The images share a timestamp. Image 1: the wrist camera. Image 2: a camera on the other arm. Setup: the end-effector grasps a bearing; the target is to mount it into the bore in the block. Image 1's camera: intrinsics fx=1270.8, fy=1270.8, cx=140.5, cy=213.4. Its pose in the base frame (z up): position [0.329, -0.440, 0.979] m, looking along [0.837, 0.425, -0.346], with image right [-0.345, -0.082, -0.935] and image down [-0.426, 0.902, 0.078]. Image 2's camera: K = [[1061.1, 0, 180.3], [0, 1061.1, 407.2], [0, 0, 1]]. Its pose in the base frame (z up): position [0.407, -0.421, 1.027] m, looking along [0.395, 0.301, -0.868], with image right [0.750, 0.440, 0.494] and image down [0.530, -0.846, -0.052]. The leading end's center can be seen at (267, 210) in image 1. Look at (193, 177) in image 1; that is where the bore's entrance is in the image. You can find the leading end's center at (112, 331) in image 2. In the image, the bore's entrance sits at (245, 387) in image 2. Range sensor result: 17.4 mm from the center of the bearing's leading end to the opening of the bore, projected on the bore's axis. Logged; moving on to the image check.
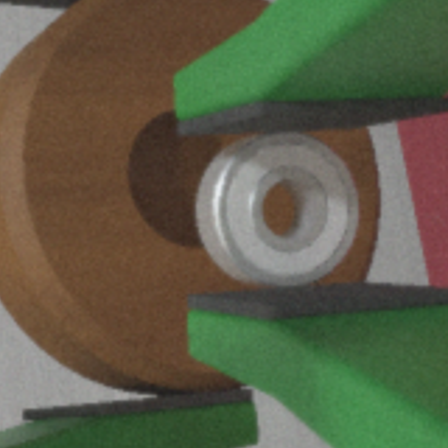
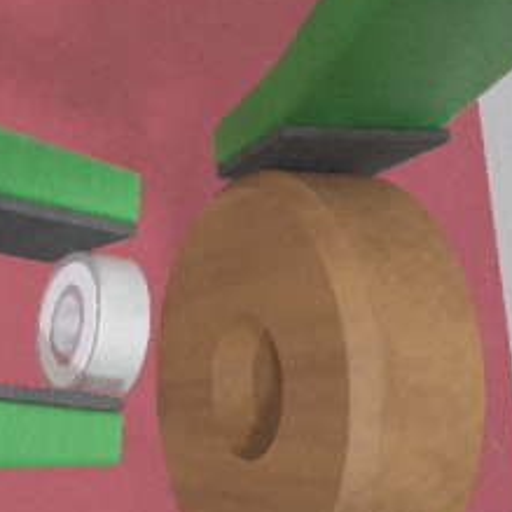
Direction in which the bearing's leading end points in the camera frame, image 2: [0.85, 0.10, 0.53]
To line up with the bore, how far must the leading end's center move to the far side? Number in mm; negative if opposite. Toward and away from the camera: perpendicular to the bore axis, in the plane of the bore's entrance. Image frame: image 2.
-0.3
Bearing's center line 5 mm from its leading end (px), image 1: (285, 209)
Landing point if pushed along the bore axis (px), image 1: (199, 233)
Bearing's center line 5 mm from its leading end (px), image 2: (73, 325)
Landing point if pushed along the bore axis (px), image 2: (242, 329)
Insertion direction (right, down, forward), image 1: [-0.41, 0.17, 0.90]
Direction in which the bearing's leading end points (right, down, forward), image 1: [-0.30, 0.02, 0.95]
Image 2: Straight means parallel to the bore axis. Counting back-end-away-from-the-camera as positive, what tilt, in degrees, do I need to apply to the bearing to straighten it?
7 degrees
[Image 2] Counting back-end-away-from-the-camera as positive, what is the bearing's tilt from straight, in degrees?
-7 degrees
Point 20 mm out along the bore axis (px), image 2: (94, 393)
